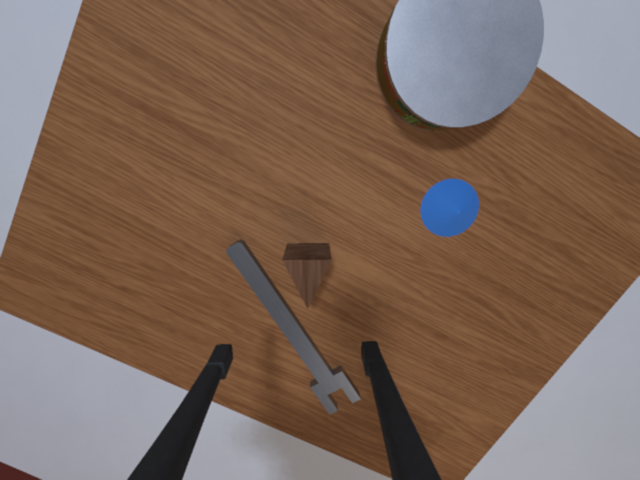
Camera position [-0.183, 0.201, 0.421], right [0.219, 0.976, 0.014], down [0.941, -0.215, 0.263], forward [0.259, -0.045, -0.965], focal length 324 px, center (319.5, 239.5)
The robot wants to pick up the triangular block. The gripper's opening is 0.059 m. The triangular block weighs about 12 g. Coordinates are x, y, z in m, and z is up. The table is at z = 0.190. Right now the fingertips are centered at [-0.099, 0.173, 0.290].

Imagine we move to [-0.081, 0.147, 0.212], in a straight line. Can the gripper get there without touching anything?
Yes.
